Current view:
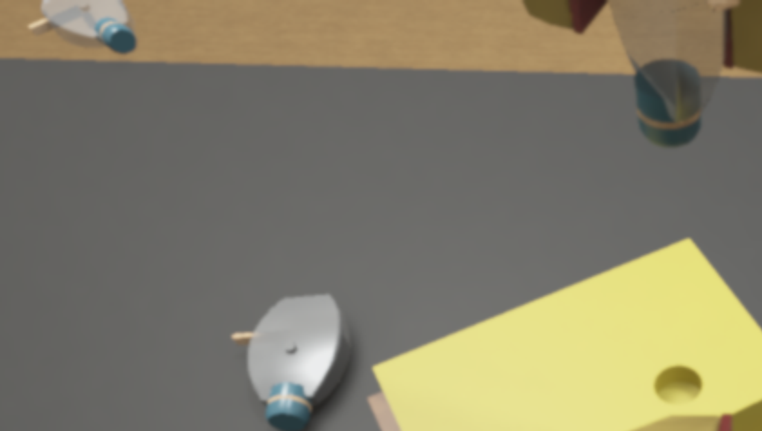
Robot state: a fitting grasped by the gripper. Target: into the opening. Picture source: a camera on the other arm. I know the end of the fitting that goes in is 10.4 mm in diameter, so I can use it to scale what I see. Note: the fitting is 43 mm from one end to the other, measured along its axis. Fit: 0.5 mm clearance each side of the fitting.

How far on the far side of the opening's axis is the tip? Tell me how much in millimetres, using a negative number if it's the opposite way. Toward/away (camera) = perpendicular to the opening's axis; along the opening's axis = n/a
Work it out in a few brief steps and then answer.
Tip at [670, 130], opening at [678, 384]
Gap along the axis ≈ 66.2 mm
Pushed straight in, it lands at [688, 372]
Its miss has a component of 11.9 px further from the camera
Scale that way ≈ 3.49 px/mm
Offset = 11.9 / 3.49 = 3.4 mm
So: 3.4

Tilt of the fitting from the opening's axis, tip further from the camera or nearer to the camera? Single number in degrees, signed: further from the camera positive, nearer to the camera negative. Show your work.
Tip at [670, 130]
20 mm back along its center line: [662, 13]
If it were straight, that would be at [662, 14]
The difference has a component of 0.4 px further from the camera
At about 3.93 px/mm, that's 0.4 / 3.93 = 0.1 mm
Its top leans asin(0.1 / 20) = 0° that way
So: 0

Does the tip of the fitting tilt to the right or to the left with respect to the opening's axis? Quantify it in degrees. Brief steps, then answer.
Tip at [670, 130]
20 mm back along its center line: [662, 13]
If it were straight, that would be at [662, 14]
The difference has a component of 0.6 px to the right
At about 6.89 px/mm, that's 0.6 / 6.89 = 0.1 mm
Its top leans asin(0.1 / 20) = 0° that way
So: 0°

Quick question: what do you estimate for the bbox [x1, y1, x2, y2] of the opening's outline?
[653, 365, 702, 404]

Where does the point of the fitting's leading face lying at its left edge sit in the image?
[644, 131]

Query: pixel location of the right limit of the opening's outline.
[702, 382]

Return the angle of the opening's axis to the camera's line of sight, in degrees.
36°
